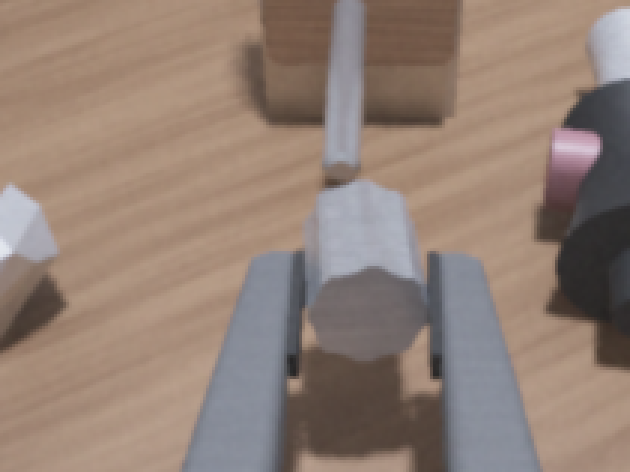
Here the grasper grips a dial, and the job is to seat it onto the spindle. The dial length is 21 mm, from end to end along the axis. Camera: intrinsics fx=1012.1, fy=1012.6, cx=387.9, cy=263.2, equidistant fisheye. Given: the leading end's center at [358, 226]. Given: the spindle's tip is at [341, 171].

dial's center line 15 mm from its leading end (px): [365, 287]
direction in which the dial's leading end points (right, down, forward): [-0.09, -0.61, 0.79]
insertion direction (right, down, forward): [0.00, -0.74, 0.68]
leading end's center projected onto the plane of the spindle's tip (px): [360, 173]

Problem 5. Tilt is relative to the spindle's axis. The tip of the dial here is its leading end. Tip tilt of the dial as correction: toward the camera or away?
As correction, the tip should be tilted 10° toward the camera.

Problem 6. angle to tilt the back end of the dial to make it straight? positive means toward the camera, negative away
-10°

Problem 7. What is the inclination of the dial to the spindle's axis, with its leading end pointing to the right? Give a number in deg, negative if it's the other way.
-5

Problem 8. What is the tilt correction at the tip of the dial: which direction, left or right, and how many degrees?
Right, 5°
